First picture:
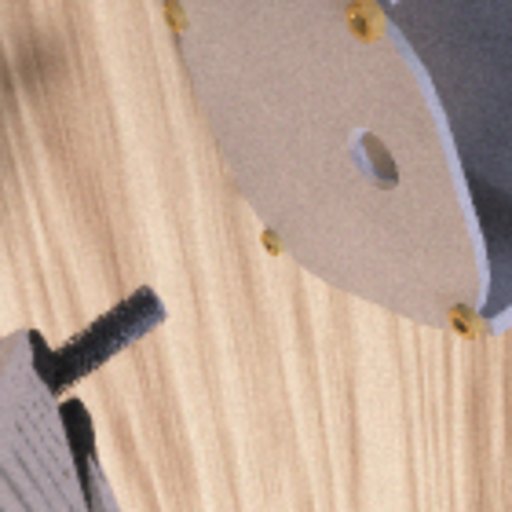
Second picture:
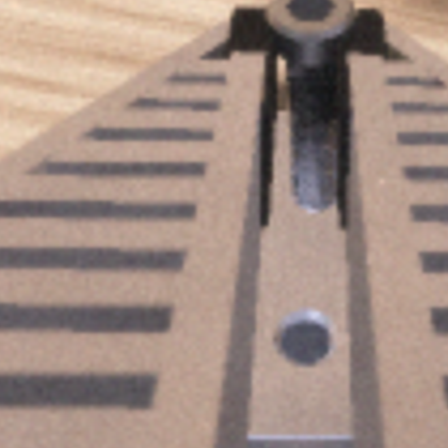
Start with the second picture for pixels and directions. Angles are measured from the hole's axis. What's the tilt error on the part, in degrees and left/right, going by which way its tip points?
2° right
